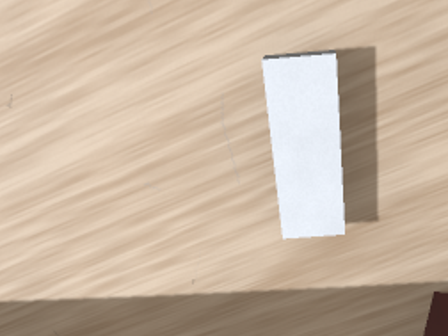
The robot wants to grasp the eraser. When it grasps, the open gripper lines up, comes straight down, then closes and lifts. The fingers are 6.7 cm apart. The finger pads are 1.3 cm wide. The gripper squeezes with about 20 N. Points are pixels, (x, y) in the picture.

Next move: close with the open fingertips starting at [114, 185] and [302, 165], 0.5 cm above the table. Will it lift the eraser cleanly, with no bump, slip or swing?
No.
